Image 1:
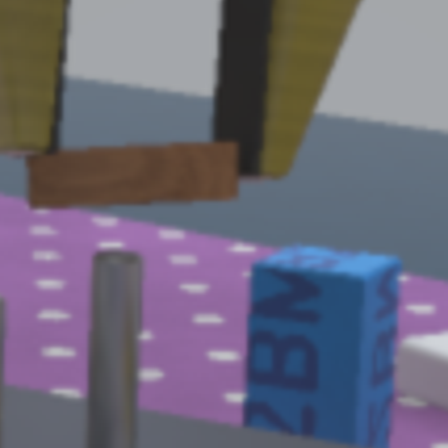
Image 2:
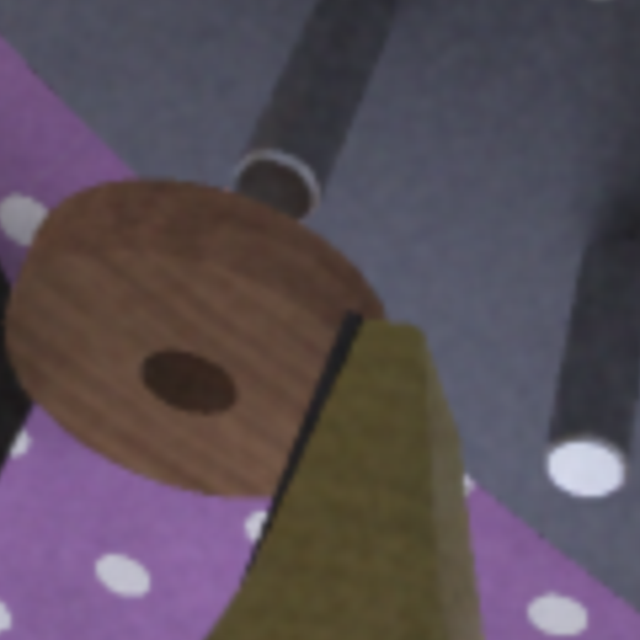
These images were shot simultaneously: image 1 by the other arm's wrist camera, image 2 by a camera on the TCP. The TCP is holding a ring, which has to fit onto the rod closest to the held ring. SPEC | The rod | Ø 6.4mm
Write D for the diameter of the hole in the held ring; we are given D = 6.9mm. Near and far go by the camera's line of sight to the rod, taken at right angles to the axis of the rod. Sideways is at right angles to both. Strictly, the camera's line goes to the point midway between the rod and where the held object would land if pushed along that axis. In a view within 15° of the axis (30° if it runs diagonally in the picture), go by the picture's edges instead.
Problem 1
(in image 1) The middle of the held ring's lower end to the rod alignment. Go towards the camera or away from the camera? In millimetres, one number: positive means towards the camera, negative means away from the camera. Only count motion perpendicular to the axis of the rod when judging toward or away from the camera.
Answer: 8.8
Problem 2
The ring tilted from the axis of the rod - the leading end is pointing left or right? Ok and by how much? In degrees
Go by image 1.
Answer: right, 5°
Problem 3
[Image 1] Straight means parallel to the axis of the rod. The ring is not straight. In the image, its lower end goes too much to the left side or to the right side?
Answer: right
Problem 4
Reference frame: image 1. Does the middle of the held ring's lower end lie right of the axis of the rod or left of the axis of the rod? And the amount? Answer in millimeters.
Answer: right, 1.7 mm
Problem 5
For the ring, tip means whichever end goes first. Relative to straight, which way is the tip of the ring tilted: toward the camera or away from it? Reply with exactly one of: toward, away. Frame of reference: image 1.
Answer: toward
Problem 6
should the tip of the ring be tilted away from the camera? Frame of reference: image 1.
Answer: yes
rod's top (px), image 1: (118, 254)
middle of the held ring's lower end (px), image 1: (133, 204)
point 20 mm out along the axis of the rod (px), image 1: (124, 91)
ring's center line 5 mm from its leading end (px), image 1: (131, 165)
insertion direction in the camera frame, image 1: [-0.05, 0.98, 0.22]
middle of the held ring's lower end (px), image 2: (209, 308)
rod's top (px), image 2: (274, 191)
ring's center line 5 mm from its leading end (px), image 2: (195, 360)
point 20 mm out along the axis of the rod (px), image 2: (200, 361)
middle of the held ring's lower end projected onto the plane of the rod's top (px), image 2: (225, 271)
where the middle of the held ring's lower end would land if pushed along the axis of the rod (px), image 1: (132, 241)
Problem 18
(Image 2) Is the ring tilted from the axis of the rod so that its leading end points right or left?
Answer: left
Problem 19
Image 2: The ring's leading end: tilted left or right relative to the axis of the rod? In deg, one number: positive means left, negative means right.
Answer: 6
